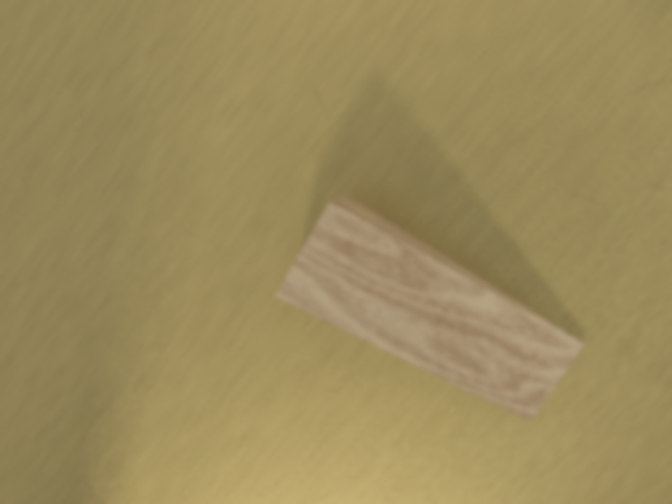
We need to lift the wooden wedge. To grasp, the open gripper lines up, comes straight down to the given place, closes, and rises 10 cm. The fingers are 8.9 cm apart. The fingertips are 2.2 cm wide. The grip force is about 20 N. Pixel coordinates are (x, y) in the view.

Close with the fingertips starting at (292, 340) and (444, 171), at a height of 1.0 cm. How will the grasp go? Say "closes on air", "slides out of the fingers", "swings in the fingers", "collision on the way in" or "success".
success
